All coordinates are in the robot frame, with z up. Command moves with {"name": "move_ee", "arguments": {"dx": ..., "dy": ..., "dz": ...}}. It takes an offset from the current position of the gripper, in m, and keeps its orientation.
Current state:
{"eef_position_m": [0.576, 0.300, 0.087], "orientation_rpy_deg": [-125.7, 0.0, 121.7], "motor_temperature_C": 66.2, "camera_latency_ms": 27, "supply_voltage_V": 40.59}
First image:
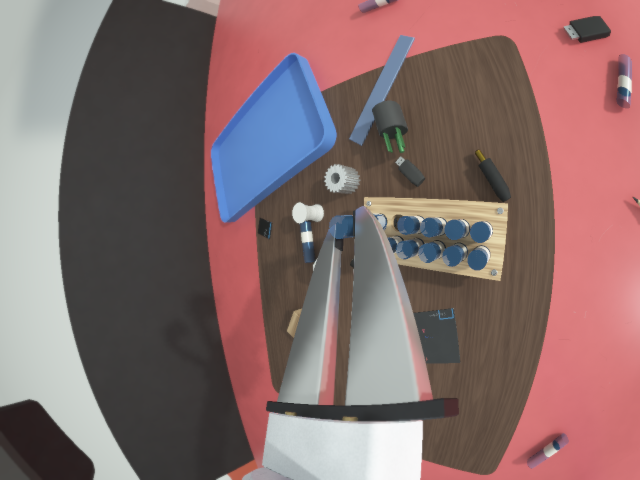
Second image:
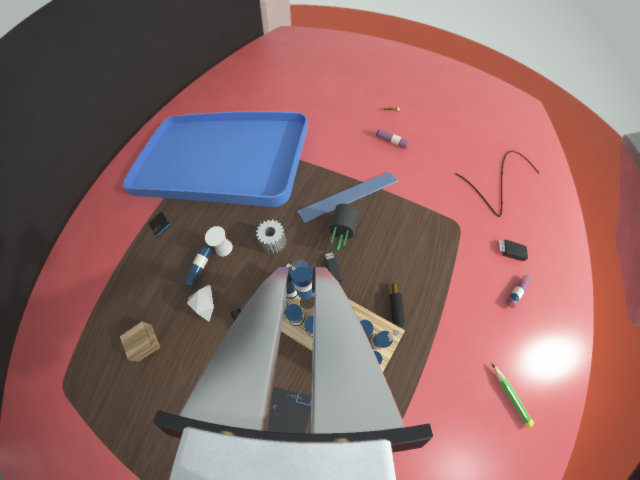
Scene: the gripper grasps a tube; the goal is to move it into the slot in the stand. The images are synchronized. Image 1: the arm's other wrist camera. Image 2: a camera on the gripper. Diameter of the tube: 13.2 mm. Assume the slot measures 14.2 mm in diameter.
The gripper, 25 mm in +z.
{"name": "move_ee", "arguments": {"dx": 0.000, "dy": 0.000, "dz": 0.025}}
